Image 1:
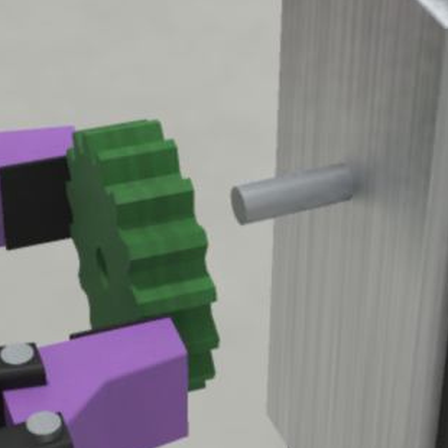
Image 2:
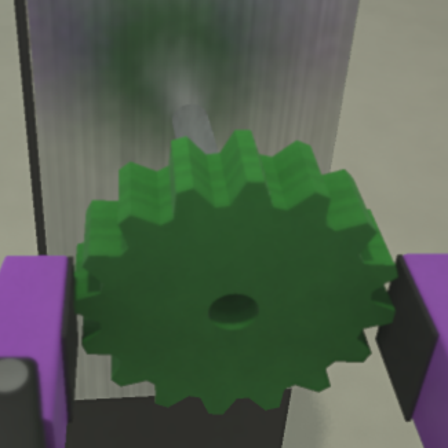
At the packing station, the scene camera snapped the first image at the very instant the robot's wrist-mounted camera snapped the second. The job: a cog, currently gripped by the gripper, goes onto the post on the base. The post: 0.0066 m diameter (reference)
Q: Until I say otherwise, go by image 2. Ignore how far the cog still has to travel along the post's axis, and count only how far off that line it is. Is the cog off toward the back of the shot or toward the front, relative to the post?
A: Toward the back
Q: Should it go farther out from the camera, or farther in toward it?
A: Farther in toward the camera, 5.8 mm.
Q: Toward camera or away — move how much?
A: 5.8 mm toward the camera.
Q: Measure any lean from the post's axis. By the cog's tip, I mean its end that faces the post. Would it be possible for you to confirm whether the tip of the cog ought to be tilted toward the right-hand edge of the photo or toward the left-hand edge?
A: It ought to be tilted toward the left-hand edge.
